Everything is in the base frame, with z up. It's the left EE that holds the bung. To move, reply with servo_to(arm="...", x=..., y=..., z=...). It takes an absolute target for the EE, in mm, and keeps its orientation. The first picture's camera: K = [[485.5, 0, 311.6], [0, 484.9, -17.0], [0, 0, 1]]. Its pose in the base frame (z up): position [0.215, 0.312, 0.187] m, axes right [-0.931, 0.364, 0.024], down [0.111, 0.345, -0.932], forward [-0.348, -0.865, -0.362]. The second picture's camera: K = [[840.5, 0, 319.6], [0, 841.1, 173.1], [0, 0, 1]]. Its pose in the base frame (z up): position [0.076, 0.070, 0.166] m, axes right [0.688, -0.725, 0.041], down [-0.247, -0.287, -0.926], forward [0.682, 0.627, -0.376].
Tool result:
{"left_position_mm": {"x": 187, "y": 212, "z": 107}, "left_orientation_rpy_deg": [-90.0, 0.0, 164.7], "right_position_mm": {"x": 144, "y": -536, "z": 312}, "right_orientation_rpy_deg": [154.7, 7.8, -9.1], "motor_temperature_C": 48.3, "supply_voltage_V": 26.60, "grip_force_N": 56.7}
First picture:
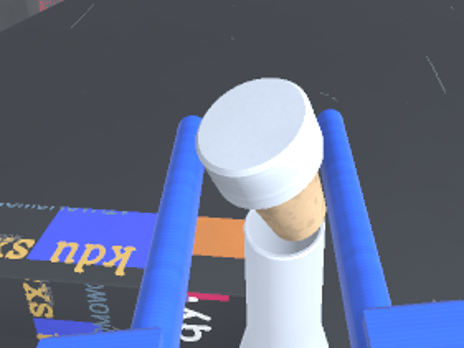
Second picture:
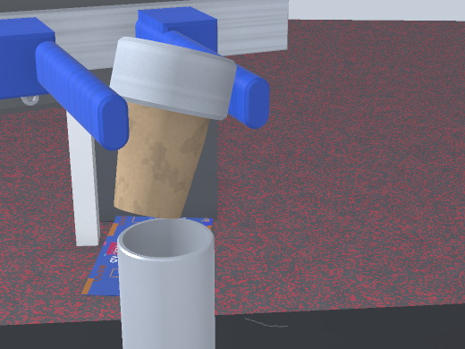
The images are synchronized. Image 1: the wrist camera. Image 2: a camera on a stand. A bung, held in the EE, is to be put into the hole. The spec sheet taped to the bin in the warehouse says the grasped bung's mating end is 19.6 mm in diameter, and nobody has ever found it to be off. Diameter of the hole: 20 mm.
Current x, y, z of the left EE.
{"x": 187, "y": 212, "z": 107}
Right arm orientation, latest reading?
[154.7, 7.8, -9.1]
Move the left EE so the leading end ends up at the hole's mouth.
servo_to(arm="left", x=190, y=209, z=101)
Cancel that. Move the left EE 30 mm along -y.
servo_to(arm="left", x=187, y=182, z=107)
